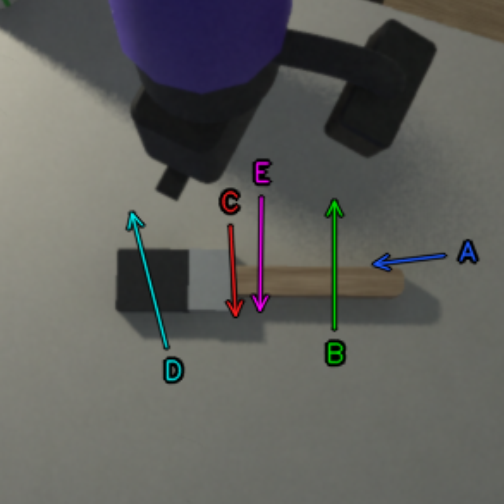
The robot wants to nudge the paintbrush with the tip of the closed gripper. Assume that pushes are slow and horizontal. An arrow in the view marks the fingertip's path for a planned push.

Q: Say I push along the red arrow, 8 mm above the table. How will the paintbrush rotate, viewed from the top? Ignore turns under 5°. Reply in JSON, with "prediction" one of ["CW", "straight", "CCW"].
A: {"prediction": "CCW"}
